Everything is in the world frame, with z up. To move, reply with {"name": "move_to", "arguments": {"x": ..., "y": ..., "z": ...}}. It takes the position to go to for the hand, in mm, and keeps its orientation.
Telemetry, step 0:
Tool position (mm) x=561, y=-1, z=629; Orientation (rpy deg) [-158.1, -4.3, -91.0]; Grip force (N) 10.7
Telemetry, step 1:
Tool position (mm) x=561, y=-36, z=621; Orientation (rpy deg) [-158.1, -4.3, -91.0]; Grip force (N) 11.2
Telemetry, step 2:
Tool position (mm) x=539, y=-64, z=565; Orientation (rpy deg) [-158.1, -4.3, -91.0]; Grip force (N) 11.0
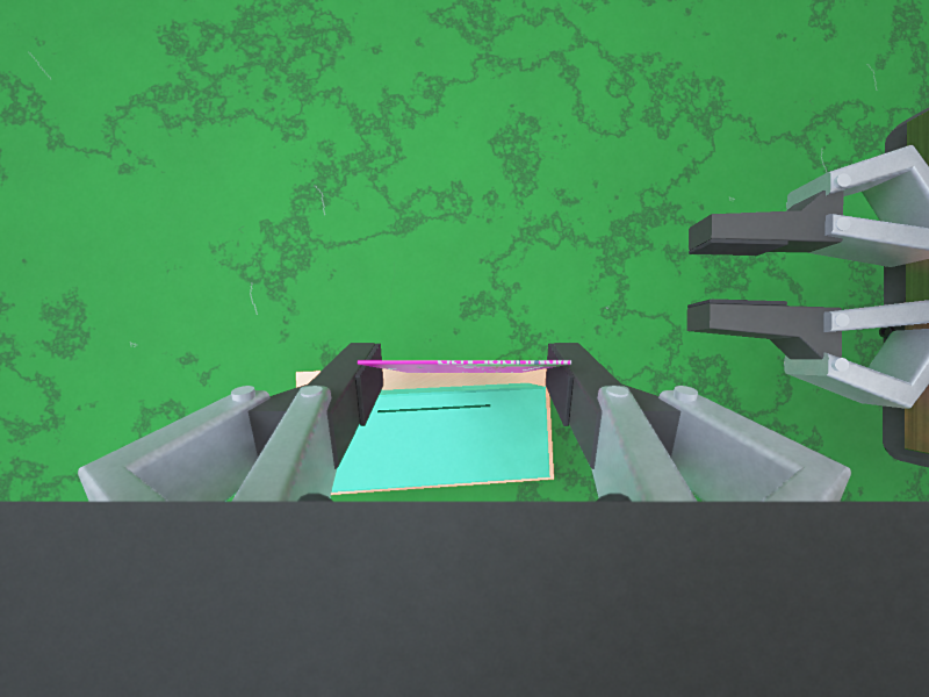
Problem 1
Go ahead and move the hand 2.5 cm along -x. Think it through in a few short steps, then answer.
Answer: Now at x=539, y=-64, z=565
Move by x=-25, y=0, z=0
x: 539 - 25 = 514
y: -64 + 0 = -64
z: 565 + 0 = 565
Answer: {"name": "move_to", "arguments": {"x": 514, "y": -64, "z": 565}}
